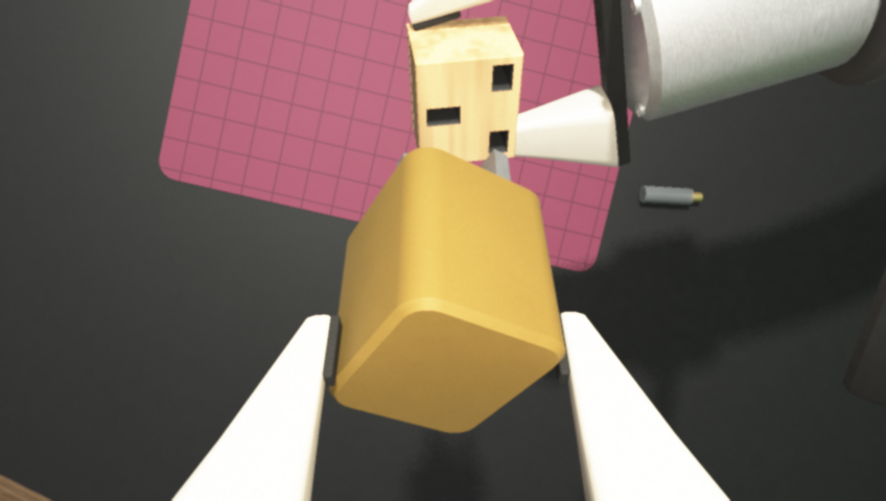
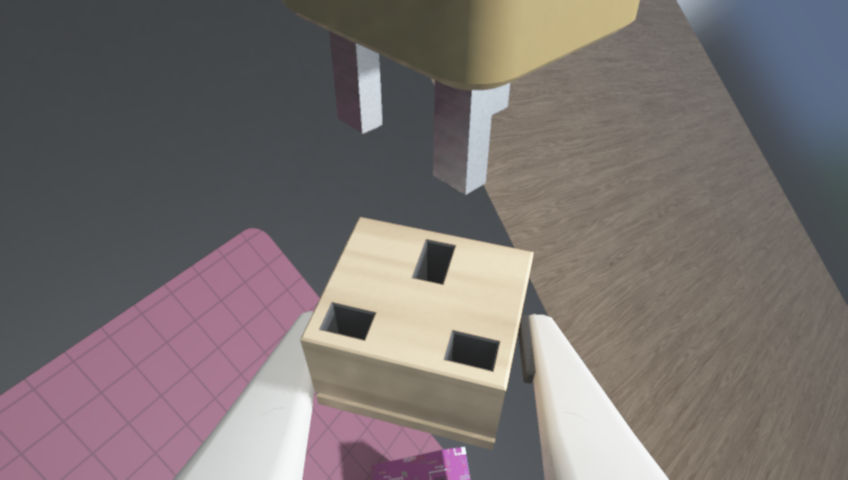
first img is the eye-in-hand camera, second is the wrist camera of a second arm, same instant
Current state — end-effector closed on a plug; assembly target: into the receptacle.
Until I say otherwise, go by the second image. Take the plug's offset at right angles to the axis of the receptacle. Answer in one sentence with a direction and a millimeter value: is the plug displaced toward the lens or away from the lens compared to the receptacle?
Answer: It is displaced 11.8 mm away from the lens.
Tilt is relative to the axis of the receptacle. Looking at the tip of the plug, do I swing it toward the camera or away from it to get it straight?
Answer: Away
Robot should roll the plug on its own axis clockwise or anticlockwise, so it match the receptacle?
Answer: anticlockwise
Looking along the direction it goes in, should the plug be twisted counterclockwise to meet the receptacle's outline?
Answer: Yes.
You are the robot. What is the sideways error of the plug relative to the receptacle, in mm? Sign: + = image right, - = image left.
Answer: +3.9 mm
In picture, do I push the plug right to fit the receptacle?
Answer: No
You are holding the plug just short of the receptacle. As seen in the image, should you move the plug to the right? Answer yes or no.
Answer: No
